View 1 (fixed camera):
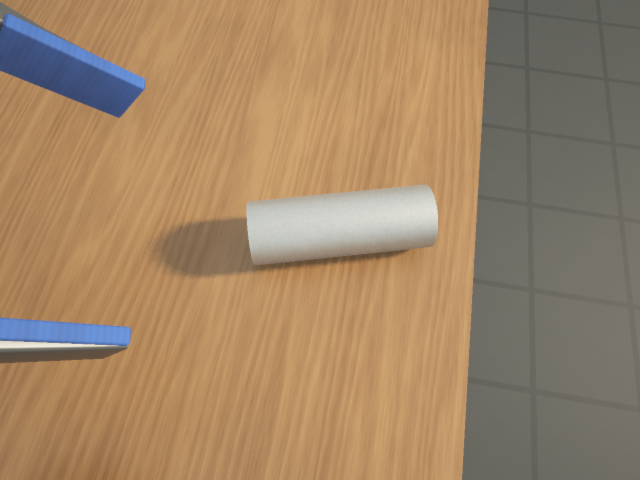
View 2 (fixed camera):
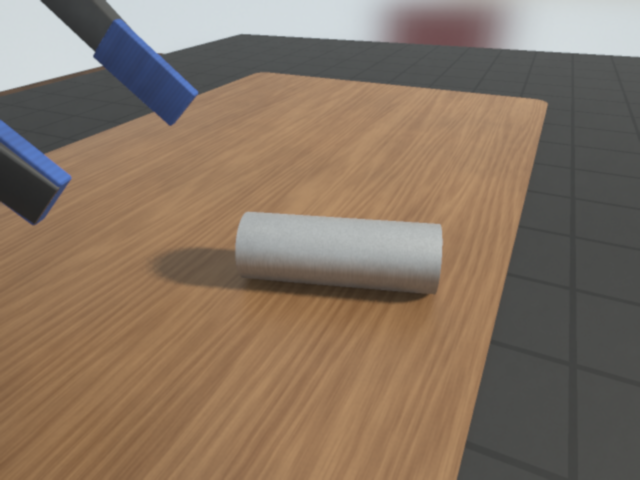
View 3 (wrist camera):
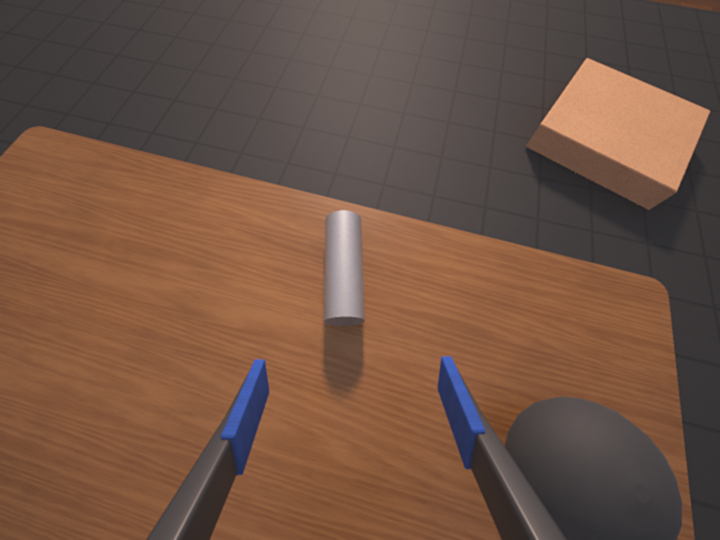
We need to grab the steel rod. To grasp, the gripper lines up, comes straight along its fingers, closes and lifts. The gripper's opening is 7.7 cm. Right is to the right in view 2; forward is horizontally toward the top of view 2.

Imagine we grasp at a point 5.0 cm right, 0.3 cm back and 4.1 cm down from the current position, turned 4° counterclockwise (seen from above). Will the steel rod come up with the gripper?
Yes.
